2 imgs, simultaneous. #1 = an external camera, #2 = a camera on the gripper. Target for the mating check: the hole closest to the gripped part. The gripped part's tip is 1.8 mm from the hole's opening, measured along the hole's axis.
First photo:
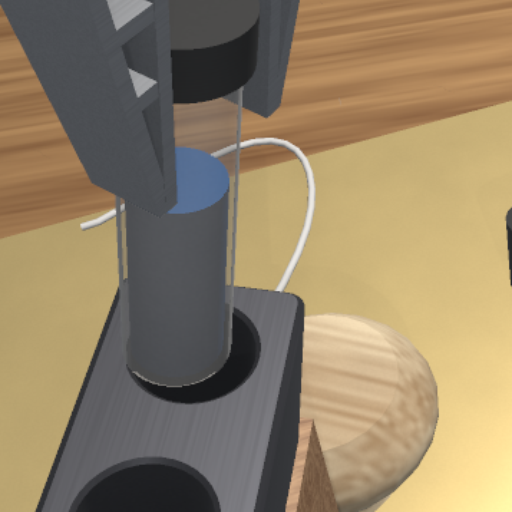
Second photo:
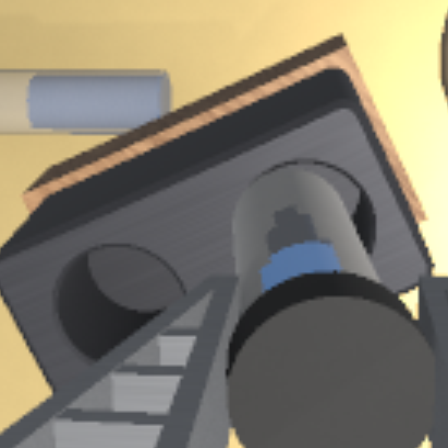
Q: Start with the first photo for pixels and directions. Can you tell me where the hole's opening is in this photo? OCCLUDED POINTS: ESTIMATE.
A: (193, 349)
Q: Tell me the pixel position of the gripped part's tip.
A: (177, 348)
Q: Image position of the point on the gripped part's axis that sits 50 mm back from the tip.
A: (177, 130)
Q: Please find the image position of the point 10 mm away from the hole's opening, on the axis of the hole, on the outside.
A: (191, 313)
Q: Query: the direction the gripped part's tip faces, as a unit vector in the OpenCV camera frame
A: [-0.16, 0.76, 0.63]
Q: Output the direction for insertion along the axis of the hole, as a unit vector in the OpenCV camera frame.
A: [-0.12, 0.73, 0.67]
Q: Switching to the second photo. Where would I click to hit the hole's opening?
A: (305, 229)
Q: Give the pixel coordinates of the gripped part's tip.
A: (289, 223)
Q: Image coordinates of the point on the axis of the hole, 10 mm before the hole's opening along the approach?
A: (306, 245)
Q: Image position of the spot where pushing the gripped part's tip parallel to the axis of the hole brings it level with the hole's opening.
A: (289, 220)
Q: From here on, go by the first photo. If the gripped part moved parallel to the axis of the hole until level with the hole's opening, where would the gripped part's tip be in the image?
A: (177, 354)
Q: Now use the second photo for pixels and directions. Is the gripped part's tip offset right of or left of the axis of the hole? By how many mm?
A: left, 2.6 mm
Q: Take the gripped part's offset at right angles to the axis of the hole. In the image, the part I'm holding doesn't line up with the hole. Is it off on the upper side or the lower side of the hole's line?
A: upper
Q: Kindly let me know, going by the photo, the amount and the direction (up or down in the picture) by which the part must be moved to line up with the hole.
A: Down, 1.6 mm
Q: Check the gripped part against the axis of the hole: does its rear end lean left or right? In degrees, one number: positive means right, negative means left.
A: 4
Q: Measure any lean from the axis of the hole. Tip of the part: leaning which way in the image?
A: Left
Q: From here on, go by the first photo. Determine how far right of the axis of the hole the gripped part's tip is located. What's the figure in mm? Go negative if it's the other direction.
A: -2.9
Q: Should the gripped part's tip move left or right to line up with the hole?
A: right
